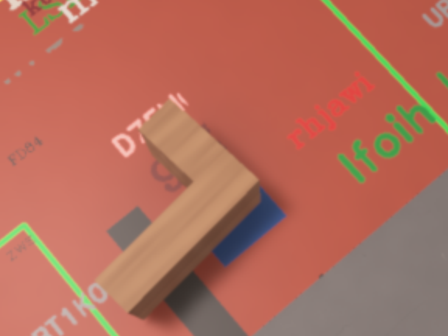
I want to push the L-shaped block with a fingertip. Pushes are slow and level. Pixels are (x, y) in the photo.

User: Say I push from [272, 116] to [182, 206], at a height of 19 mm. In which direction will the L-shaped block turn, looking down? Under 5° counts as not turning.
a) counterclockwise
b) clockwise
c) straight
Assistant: c
